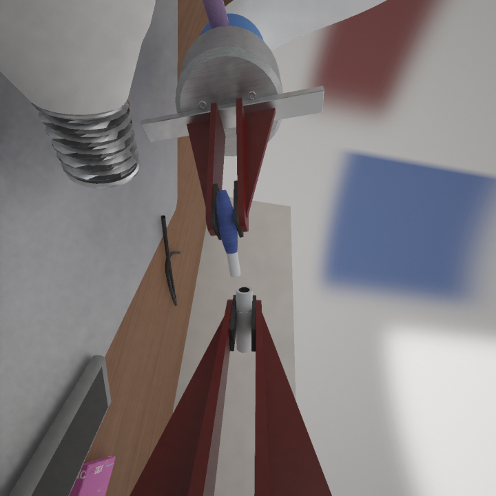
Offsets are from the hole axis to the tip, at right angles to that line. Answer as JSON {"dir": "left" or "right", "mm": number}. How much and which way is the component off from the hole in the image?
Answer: {"dir": "left", "mm": 4.4}
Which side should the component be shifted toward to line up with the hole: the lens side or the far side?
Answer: the lens side
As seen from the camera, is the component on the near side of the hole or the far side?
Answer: far
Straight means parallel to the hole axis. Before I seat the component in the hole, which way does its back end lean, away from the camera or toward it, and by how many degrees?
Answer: Away from the camera, by 5 degrees.
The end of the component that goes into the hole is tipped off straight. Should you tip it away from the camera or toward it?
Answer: away
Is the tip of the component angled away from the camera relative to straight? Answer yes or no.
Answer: no
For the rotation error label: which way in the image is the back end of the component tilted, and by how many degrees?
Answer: Left, 8°
